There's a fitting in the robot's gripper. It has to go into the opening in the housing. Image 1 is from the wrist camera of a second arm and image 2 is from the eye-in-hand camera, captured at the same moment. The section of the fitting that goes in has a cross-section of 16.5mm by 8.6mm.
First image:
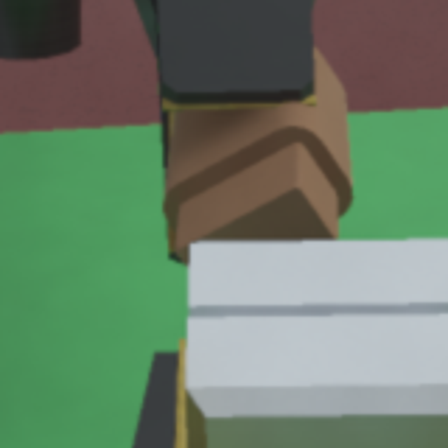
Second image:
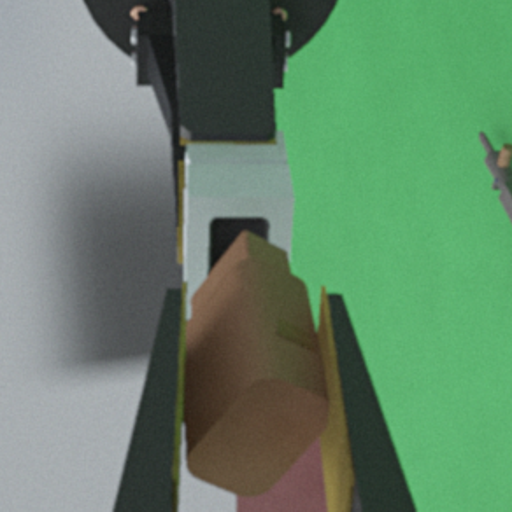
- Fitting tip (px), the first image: [256, 246]
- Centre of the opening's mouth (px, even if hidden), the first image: [319, 316]
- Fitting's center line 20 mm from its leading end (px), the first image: [258, 156]
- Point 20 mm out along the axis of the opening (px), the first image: [310, 207]
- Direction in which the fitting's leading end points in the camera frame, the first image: [-0.03, 0.35, -0.93]
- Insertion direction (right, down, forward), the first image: [0.00, 0.39, -0.92]
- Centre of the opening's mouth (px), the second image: [237, 260]
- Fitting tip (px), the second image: [238, 273]
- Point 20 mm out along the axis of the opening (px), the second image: [243, 340]
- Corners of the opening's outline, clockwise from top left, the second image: [212, 219], [266, 219], [261, 299], [209, 299]
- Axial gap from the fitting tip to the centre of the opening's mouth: 11.6 mm
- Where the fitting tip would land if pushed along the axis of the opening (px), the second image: [235, 230]
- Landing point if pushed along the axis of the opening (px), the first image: [258, 311]
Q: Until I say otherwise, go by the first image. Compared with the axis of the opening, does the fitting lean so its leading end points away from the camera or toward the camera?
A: Toward
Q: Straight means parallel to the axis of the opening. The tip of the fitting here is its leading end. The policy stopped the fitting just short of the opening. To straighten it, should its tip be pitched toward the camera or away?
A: Its tip should be pitched away from the camera.
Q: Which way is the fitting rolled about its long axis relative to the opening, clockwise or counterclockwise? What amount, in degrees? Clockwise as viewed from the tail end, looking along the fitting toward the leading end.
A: 31.5 degrees clockwise
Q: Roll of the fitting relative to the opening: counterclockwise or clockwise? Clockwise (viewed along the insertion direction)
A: Clockwise
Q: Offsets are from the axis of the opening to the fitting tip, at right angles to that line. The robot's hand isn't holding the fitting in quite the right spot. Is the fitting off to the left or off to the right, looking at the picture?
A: It's off to the left.
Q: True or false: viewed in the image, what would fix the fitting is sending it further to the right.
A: True
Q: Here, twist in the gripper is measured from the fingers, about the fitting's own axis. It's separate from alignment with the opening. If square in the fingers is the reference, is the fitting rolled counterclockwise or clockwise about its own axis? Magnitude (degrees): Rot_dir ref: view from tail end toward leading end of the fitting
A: 31.6 degrees clockwise
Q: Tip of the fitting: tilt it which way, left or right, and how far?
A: 1.7° to the right
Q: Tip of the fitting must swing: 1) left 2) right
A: 2
